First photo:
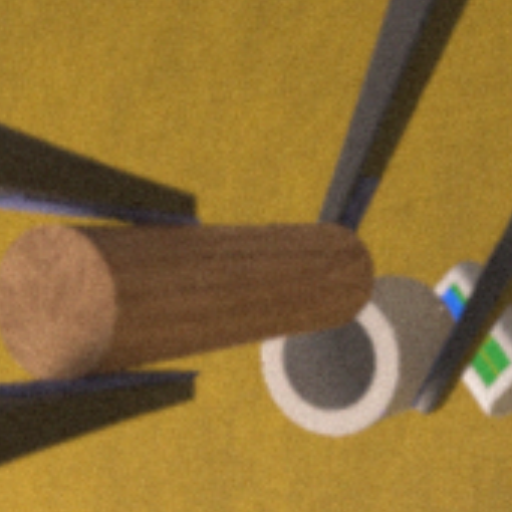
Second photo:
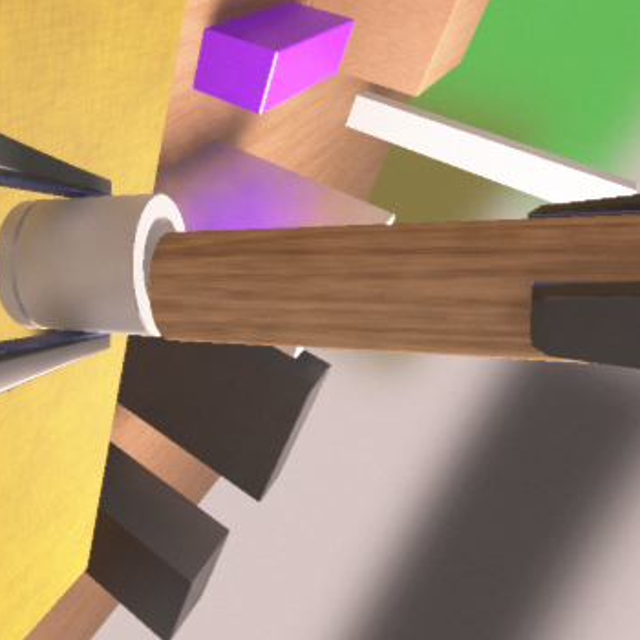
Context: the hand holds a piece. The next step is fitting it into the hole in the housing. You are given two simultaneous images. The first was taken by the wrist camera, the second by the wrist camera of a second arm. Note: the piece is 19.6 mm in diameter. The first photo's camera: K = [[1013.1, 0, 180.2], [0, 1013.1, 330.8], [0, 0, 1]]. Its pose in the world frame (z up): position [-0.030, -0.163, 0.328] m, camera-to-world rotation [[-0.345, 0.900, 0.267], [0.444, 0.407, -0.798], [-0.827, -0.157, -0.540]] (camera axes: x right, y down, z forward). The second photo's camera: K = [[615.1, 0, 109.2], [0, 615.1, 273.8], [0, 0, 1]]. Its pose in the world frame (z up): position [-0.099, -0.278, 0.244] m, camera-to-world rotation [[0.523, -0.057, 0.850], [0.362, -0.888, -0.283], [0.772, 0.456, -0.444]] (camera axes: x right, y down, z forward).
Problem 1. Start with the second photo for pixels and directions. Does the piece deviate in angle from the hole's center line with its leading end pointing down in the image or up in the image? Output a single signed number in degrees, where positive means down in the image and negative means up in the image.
1
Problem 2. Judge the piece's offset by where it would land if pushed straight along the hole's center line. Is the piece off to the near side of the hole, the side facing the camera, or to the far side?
near
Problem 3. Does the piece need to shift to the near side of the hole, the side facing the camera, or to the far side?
far
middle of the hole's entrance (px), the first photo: (327, 359)
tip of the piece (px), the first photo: (326, 275)
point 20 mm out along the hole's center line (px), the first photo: (279, 372)
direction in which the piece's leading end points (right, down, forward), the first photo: [0.55, -0.09, 0.83]
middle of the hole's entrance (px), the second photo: (163, 264)
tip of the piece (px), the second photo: (171, 285)
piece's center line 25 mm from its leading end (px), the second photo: (313, 287)
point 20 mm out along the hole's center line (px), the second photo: (256, 265)
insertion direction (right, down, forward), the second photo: [-0.88, -0.01, 0.47]
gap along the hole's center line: 8.9 mm
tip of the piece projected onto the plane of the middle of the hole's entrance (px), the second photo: (127, 284)
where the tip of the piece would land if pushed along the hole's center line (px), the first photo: (346, 273)
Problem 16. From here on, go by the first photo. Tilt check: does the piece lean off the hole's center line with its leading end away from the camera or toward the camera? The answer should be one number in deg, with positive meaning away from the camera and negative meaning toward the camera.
1
